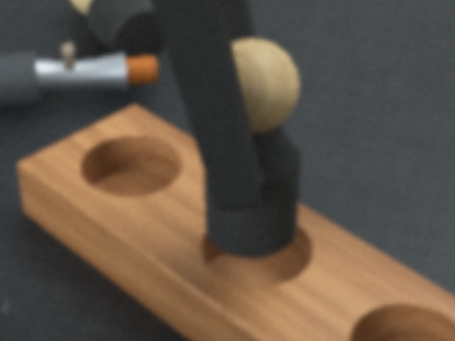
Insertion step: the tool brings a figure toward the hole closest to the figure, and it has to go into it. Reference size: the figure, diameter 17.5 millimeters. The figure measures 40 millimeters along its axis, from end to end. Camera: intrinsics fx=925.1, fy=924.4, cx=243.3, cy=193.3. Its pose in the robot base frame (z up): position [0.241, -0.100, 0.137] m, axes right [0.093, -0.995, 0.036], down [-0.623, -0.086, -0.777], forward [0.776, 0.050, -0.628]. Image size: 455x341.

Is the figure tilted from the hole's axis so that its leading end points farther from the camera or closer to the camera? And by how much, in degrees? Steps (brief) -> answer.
Leading end at (251, 227)
30 mm back along its center line: (252, 99)
If it were straight, that would be at (258, 94)
The difference has a component of 4.7 px closer to the camera
At about 3.22 px/mm, that's 4.7 / 3.22 = 1.5 mm
Its top leans asin(1.5 / 30) = 3° that way, so its leading end points farther from the camera
Answer: farther, 3°
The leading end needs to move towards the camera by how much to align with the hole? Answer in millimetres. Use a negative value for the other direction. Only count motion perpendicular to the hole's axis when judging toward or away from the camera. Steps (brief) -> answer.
Leading end at (251, 227), hole at (256, 247)
Gap along the axis ≈ 6.6 mm
Pushed straight in, it lands at (250, 253)
Its miss has a component of 6.5 px closer to the camera
Scale that way ≈ 3.44 px/mm
Offset = 6.5 / 3.44 = 1.9 mm
Answer: -1.9
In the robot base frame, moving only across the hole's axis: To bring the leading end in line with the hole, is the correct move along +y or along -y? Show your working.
Move right ≈ 1.3 mm, along [0.05, -1.00, 0.00]
Move farther from the camera ≈ 1.9 mm, along [1.00, 0.05, 0.00]
y: 1.3 × -1.0 + 1.9 × 0.05 = -1.2 mm
Answer: -y
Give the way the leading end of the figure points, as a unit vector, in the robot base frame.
[0.05, -0.03, -1.00]
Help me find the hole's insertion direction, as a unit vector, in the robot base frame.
[0.00, 0.00, -1.00]
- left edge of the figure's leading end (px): (208, 226)
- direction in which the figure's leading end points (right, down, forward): [0.00, 0.75, 0.66]
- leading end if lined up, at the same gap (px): (258, 221)
